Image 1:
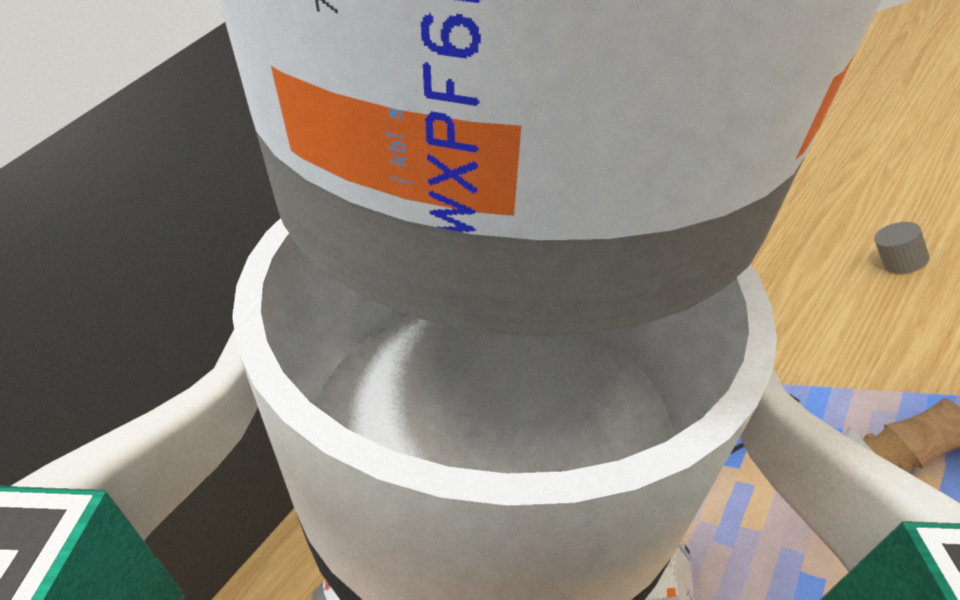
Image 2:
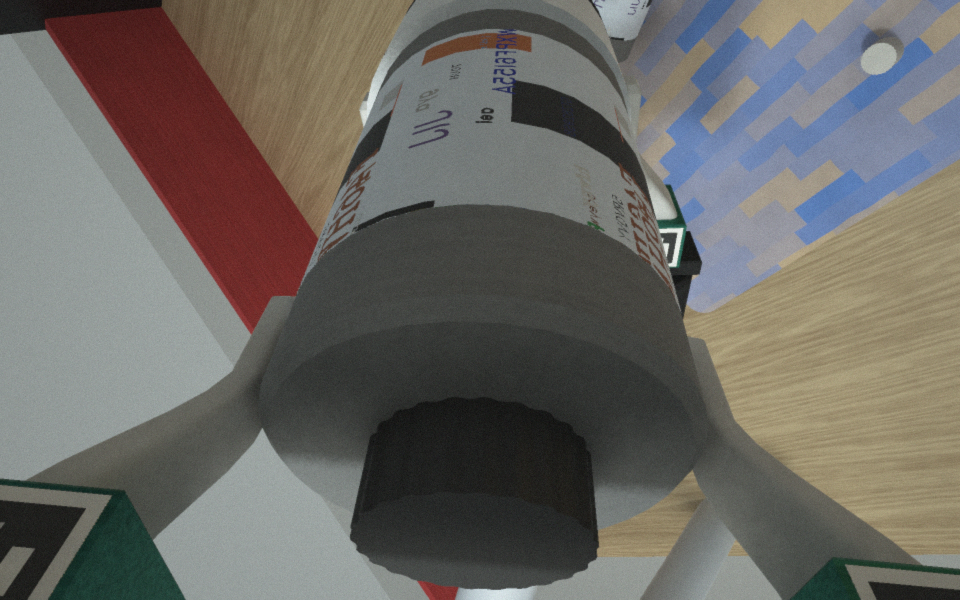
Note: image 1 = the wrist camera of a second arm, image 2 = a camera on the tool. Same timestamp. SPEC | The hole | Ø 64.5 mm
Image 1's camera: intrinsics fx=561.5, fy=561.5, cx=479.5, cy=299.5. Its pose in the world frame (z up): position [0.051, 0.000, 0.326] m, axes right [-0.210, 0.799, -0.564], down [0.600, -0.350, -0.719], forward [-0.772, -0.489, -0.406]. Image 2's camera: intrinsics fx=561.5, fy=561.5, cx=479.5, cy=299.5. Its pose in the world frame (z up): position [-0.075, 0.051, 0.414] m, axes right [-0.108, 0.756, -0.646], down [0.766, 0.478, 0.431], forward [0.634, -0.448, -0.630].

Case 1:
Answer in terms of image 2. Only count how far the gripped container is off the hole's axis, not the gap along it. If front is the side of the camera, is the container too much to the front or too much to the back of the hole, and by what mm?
Too much to the front, 5.7 mm.
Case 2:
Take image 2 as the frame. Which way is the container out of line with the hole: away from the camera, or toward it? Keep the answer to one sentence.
It is out of line toward the camera.
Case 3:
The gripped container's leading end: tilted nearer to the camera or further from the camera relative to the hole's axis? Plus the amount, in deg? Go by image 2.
nearer, 3.6°
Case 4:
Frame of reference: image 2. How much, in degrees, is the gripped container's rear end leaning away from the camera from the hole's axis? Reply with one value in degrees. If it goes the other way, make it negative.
3.6
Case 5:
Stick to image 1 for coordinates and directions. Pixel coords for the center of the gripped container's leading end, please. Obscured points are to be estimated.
(518, 173)
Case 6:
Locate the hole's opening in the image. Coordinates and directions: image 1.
(504, 267)
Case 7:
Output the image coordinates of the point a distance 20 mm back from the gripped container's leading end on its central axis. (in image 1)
(532, 11)
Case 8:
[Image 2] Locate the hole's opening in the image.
(496, 138)
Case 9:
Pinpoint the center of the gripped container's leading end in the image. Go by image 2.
(499, 138)
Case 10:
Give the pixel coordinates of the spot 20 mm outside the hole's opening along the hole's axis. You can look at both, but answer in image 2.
(494, 175)
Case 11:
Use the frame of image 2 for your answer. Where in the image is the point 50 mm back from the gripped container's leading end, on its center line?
(490, 275)
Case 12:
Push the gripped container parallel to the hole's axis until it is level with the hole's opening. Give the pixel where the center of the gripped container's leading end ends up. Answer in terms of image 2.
(500, 118)
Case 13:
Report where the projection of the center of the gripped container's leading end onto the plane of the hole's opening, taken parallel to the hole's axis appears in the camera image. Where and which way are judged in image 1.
(512, 244)
